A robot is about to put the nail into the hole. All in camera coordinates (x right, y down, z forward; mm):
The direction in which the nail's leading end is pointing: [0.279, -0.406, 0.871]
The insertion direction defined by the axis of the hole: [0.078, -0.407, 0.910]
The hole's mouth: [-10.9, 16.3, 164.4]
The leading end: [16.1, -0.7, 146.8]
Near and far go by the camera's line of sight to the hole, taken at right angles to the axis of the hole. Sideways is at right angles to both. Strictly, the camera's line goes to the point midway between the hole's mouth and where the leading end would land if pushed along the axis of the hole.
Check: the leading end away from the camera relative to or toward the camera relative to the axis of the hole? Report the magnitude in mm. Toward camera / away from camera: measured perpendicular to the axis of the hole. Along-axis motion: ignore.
Toward, 25.8 mm
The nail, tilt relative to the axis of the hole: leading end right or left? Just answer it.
Right
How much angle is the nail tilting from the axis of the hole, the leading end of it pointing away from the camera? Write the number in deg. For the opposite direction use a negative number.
-2
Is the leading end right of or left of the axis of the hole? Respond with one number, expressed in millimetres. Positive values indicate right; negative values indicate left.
24.8
